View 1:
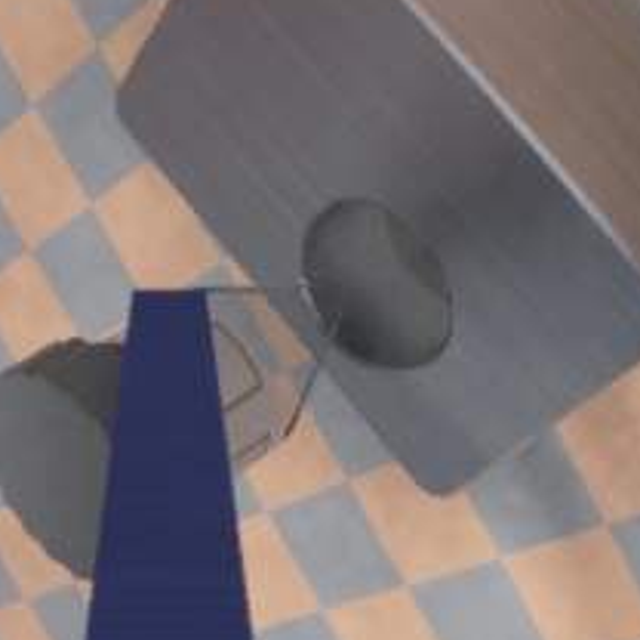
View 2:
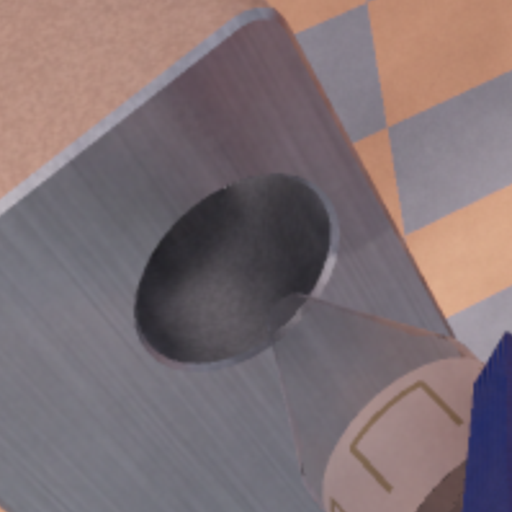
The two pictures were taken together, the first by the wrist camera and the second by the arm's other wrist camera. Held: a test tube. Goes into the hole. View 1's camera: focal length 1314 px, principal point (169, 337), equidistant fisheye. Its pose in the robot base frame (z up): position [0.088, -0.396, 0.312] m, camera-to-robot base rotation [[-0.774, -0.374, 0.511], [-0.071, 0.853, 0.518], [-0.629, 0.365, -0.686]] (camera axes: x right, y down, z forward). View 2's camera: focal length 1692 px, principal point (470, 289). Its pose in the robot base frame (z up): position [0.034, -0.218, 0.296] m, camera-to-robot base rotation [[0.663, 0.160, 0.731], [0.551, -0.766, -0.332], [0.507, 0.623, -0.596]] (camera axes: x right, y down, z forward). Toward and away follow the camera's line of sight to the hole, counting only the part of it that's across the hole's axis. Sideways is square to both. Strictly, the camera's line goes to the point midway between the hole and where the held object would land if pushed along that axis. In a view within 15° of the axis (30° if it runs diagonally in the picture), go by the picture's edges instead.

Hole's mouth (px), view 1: (371, 289)
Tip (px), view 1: (327, 303)
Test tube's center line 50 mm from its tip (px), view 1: (85, 466)
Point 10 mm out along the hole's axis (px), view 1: (331, 316)
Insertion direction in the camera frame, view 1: [0.68, -0.42, 0.60]
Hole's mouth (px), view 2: (240, 275)
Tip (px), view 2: (288, 314)
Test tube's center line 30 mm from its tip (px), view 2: (430, 465)
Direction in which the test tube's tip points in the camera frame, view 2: [-0.60, -0.55, 0.58]
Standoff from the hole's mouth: 8 mm
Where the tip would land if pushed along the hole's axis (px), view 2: (254, 278)
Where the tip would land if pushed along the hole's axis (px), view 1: (357, 282)

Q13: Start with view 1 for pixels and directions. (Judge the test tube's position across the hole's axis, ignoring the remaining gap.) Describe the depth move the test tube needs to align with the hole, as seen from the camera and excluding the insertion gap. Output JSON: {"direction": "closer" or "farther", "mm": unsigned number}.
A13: {"direction": "closer", "mm": 2}

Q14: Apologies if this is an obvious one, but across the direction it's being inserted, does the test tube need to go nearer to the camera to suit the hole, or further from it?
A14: nearer

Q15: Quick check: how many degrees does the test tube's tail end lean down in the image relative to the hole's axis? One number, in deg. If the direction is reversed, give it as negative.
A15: 0

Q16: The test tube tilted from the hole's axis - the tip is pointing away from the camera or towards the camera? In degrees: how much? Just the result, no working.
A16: 0°

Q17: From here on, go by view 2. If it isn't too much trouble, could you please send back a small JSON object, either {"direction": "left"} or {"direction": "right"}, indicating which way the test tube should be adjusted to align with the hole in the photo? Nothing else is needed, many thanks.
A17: {"direction": "left"}
